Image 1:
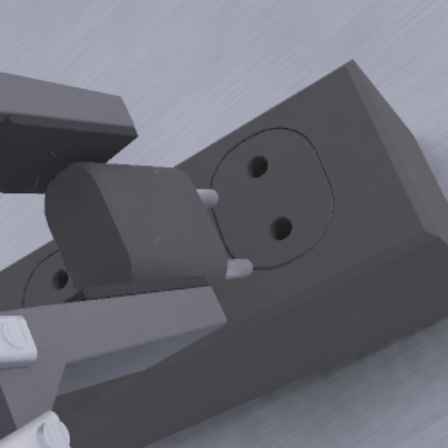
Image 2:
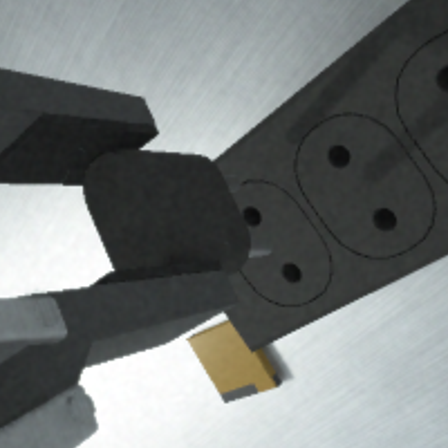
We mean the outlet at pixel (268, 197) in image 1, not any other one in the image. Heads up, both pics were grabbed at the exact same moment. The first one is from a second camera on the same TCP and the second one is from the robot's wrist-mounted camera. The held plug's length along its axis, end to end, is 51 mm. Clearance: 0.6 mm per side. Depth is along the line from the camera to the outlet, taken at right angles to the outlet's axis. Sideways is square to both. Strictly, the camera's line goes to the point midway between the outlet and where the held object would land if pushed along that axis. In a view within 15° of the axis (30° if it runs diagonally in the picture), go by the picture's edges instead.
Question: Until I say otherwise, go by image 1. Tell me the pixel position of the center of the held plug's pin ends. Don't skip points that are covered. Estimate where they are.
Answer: [228, 232]
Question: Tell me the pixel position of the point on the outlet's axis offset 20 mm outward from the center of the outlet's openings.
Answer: [230, 166]
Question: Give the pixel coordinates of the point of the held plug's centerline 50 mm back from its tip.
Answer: [91, 237]
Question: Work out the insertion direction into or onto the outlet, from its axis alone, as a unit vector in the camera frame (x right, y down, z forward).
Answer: [0.60, 0.30, 0.74]
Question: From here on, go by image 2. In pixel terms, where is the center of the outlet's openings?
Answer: [271, 244]
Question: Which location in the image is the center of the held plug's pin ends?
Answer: [250, 214]
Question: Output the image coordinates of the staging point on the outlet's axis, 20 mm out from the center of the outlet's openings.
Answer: [232, 273]
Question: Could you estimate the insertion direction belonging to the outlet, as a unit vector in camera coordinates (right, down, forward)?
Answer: [0.65, -0.37, 0.66]
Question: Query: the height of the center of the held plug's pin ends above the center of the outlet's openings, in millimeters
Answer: 11.0 mm
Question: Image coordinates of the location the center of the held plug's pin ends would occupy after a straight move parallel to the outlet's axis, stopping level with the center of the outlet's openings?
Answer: [271, 200]
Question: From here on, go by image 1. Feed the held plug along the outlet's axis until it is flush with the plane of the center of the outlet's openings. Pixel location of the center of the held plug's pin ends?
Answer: [249, 246]
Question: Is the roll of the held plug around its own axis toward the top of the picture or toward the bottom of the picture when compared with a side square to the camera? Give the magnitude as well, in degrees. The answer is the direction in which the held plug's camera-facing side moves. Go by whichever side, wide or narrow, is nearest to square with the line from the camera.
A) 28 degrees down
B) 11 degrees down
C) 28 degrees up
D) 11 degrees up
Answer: C
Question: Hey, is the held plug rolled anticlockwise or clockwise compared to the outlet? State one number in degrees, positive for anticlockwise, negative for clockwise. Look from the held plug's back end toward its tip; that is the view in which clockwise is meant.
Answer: 0
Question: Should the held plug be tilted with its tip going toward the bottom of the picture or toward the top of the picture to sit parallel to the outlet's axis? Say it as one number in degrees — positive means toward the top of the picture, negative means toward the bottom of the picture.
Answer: -18
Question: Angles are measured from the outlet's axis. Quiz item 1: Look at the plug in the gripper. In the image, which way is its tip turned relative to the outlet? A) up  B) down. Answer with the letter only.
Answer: A
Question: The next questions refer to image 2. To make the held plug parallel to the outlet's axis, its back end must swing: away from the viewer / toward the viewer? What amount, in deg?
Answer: Away, 12 degrees
